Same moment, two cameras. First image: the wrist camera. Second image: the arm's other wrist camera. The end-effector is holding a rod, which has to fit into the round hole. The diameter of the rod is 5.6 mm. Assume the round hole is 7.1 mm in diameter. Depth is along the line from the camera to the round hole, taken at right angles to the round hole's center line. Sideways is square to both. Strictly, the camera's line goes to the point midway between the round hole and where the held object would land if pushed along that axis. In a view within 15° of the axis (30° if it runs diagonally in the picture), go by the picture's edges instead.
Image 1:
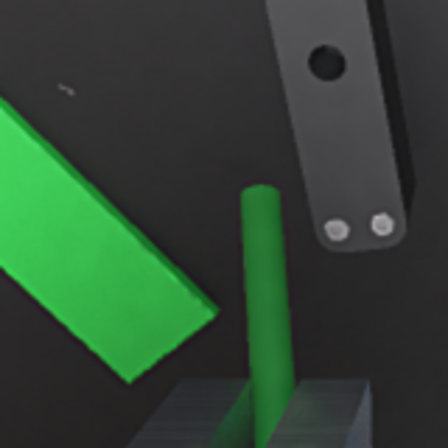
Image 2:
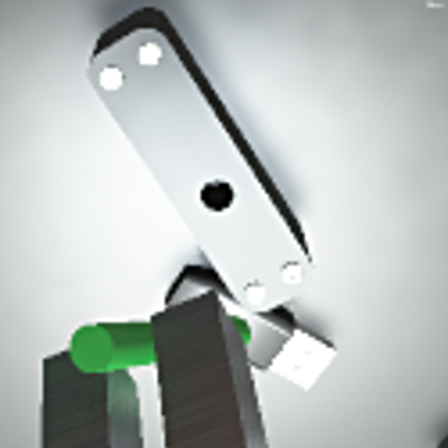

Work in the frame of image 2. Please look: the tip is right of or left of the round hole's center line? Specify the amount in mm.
Right, 0.5 mm
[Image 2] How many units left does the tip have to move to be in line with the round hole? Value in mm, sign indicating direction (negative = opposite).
0.5
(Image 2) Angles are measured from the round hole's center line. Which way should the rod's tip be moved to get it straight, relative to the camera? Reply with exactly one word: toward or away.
toward
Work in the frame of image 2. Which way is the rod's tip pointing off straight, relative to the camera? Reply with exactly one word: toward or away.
away
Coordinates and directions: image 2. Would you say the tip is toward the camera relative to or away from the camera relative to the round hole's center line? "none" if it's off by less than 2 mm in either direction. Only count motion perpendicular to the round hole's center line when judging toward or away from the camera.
none
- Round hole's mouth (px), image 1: (327, 63)
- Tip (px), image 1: (260, 196)
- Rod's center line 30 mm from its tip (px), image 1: (273, 384)
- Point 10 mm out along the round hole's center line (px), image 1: (319, 80)
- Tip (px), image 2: (234, 333)
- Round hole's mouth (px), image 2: (217, 195)
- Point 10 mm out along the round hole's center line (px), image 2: (219, 213)
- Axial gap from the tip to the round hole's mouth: 61.8 mm
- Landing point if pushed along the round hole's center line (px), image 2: (219, 193)
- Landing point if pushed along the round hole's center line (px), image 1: (323, 64)
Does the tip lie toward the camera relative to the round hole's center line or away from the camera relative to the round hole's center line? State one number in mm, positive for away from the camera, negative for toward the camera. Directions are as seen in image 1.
0.5
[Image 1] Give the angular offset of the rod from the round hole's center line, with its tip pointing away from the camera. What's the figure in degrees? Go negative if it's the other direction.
-25
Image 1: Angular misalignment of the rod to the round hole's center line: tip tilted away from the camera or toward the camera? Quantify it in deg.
Toward, 25 degrees
